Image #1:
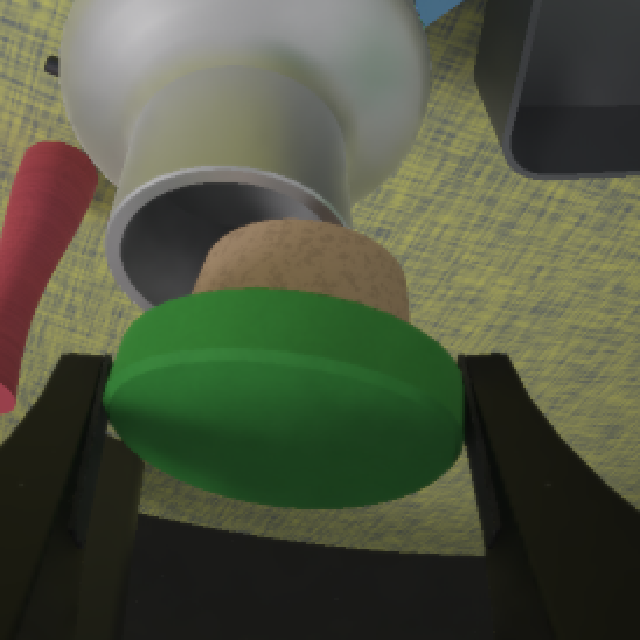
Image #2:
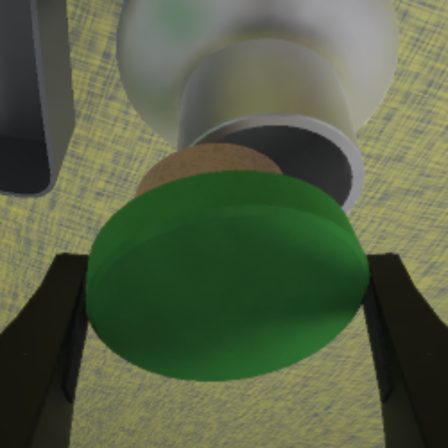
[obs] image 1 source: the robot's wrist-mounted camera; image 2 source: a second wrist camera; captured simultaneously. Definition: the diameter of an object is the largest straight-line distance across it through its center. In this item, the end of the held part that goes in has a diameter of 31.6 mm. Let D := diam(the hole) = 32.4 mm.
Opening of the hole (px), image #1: (228, 263)
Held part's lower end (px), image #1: (304, 285)
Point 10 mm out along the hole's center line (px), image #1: (224, 313)
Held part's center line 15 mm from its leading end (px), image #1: (291, 371)
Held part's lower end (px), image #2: (212, 204)
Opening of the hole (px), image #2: (269, 188)
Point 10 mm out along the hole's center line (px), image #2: (272, 225)
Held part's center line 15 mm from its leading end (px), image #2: (222, 260)
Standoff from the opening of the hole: 4.4 mm
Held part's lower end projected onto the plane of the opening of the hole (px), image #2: (212, 188)
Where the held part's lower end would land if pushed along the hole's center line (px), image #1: (303, 264)
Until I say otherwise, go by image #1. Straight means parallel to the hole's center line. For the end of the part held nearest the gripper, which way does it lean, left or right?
left
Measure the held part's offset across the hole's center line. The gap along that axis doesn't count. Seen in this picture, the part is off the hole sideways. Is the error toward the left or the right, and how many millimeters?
Toward the right, 11.0 mm
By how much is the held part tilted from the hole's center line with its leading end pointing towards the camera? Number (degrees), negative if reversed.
5
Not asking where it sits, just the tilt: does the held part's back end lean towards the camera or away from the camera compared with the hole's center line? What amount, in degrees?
5 degrees away
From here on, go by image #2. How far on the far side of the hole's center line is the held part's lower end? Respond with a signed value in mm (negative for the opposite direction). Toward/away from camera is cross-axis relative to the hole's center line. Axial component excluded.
-0.4
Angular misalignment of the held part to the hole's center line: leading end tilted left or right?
Left
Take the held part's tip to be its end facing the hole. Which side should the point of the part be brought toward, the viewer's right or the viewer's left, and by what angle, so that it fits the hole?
The viewer's right, 8°
